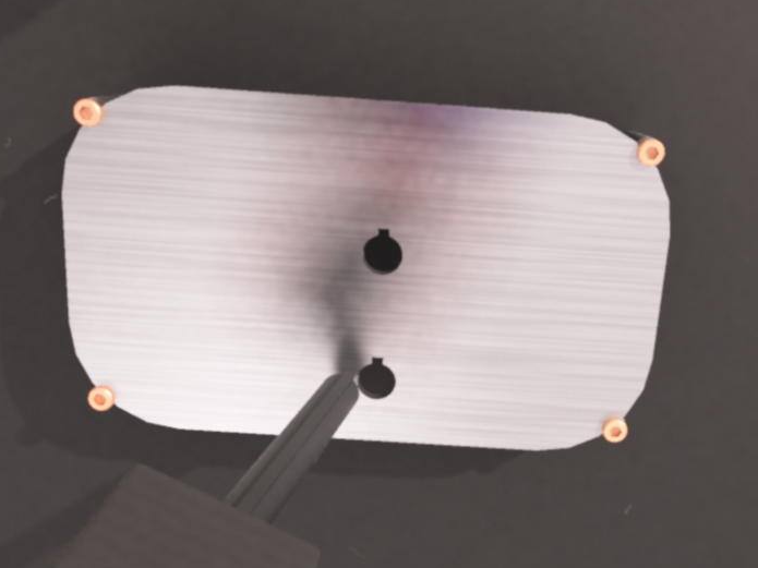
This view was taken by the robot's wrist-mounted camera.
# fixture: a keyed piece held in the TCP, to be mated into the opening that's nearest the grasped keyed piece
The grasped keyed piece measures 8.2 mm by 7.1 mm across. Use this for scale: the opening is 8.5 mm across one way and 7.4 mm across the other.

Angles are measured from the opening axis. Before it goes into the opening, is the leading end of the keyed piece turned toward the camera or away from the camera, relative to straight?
toward
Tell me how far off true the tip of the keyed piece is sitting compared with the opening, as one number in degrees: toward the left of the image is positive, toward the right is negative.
-9.4°
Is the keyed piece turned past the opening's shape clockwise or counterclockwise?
clockwise
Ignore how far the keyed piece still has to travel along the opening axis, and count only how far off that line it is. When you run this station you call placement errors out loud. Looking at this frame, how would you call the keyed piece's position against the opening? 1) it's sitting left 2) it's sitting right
1
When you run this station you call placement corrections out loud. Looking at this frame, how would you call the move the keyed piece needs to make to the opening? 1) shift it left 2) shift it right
2
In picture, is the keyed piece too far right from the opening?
No
